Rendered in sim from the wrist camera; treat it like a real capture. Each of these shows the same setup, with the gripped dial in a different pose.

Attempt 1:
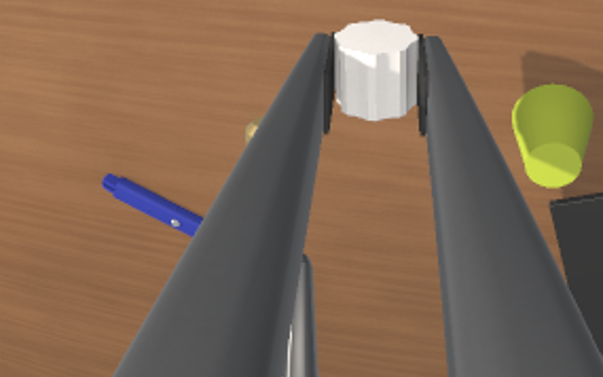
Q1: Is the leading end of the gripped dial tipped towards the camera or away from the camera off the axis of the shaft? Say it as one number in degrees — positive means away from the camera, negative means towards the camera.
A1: 4

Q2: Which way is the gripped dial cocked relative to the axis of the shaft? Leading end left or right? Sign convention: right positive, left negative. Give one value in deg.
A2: 2

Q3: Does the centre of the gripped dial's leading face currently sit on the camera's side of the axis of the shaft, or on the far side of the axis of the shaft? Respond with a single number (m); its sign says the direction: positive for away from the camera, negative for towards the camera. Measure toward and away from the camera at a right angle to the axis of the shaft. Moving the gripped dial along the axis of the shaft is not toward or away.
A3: 0.0076
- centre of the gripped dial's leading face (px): (376, 101)

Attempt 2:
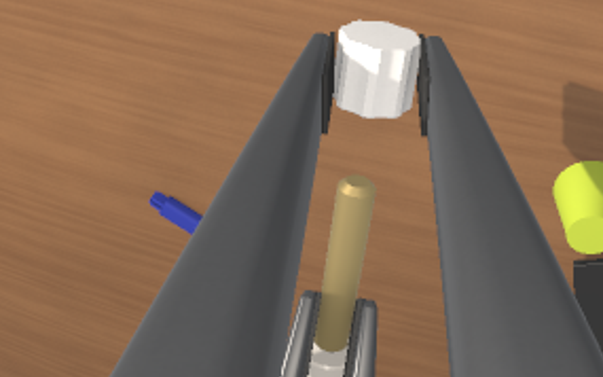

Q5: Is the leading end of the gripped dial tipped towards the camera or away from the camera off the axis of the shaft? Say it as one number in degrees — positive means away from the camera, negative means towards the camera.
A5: 0

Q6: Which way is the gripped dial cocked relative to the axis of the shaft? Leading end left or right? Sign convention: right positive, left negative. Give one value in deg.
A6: 0

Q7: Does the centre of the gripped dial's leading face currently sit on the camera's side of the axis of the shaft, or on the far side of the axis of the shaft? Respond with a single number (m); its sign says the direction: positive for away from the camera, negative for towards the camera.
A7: 0.0001
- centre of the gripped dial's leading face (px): (370, 101)

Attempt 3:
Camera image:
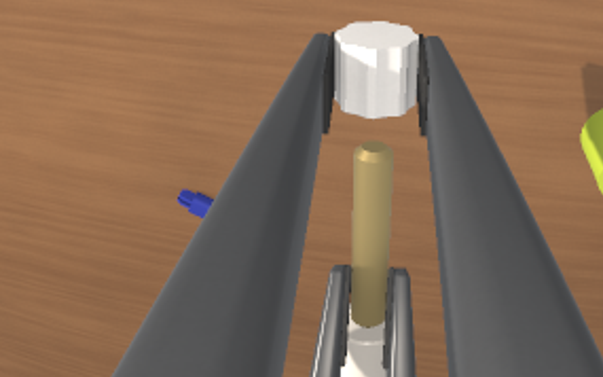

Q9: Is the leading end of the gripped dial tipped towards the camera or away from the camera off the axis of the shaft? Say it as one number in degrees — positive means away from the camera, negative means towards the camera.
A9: 0

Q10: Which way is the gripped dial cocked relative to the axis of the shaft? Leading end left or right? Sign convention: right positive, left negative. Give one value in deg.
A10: 0

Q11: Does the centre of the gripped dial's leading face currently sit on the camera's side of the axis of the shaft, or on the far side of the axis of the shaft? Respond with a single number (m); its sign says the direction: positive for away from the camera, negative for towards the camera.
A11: 0.0000
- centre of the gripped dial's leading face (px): (375, 101)

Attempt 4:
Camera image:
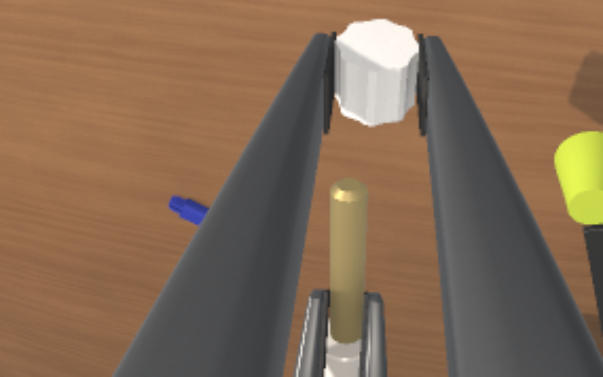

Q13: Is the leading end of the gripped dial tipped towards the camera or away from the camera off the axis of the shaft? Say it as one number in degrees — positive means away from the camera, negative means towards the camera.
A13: 14

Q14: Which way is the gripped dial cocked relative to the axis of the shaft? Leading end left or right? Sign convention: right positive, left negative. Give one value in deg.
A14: -1

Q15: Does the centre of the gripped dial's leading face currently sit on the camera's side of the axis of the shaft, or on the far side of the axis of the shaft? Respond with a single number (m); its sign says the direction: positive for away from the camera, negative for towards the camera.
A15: 0.0007
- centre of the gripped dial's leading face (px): (374, 99)

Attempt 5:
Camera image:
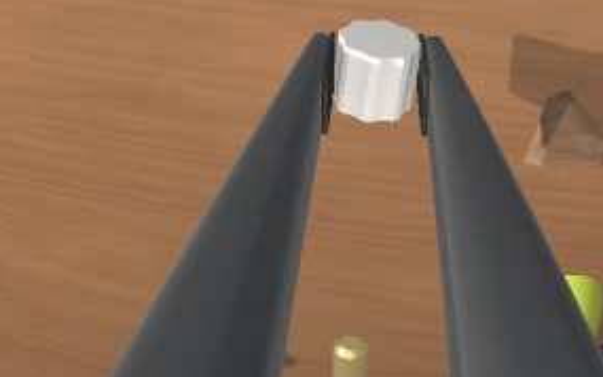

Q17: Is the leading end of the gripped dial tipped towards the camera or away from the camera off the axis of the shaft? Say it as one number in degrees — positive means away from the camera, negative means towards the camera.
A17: 6

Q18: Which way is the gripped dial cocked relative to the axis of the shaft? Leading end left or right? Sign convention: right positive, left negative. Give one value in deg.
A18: -7

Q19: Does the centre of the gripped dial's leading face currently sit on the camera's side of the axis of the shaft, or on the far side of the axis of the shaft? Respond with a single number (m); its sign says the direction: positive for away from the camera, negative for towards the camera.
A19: 0.0022
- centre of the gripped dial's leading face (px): (370, 100)
